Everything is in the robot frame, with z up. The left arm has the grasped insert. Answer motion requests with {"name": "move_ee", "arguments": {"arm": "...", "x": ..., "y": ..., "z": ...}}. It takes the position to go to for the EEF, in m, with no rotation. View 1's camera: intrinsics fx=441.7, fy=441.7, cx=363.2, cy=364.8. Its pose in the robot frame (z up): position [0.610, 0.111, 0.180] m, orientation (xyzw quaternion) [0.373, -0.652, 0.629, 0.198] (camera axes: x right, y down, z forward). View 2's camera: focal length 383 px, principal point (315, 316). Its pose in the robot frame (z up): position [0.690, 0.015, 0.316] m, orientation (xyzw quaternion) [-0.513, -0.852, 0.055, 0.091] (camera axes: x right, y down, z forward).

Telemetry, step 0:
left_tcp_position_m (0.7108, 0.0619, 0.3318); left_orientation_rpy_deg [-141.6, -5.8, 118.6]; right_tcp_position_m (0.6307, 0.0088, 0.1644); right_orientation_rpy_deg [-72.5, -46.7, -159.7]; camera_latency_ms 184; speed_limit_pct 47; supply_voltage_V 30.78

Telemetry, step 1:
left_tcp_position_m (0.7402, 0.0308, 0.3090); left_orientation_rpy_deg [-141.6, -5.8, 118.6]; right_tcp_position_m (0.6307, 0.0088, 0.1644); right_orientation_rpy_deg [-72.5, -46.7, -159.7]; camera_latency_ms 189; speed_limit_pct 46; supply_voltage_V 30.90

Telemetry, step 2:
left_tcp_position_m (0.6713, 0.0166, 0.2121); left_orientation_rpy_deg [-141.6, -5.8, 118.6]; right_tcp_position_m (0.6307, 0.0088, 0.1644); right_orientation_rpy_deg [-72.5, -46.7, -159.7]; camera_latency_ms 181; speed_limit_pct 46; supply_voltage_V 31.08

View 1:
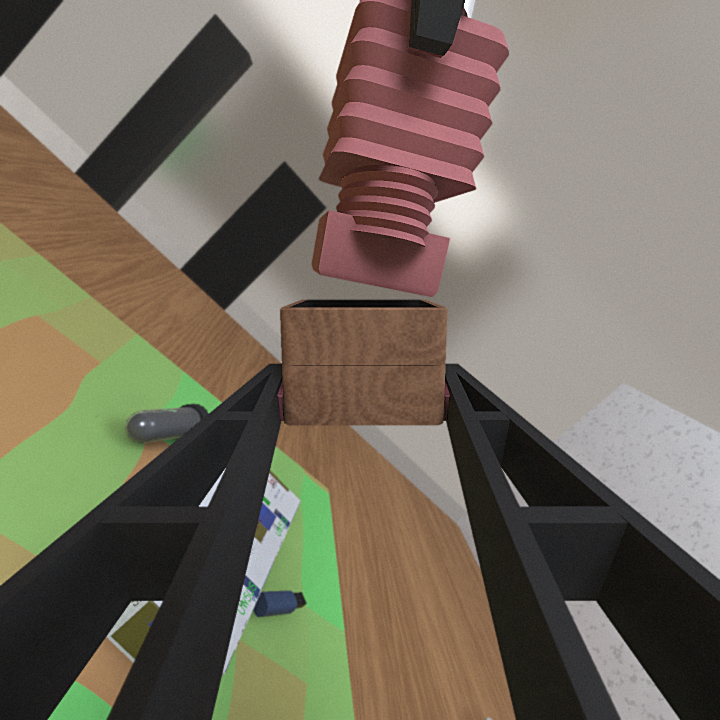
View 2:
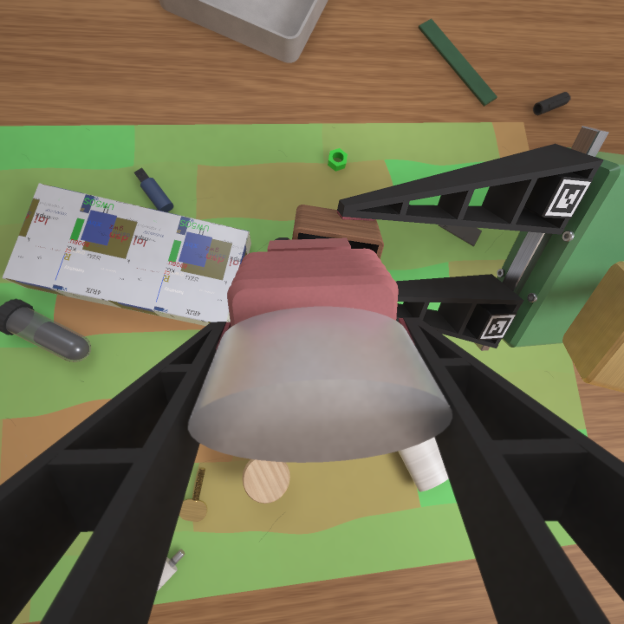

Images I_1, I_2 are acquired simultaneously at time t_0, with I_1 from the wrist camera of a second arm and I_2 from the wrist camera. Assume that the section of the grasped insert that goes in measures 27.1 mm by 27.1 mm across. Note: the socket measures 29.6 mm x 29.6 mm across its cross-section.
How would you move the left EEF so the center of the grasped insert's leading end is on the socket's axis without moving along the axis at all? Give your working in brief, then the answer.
Now at (0.6713, 0.0166, 0.2121)
Move by (-0.0024, 0.0083, -0.0007)
x: 0.6713 - 0.0024 = 0.6689
y: 0.0166 + 0.0083 = 0.0249
z: 0.2121 - 0.0007 = 0.2114
Answer: {"name": "move_ee", "arguments": {"arm": "left", "x": 0.6689, "y": 0.0249, "z": 0.2114}}
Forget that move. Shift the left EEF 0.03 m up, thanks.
{"name": "move_ee", "arguments": {"arm": "left", "x": 0.6713, "y": 0.0166, "z": 0.2421}}
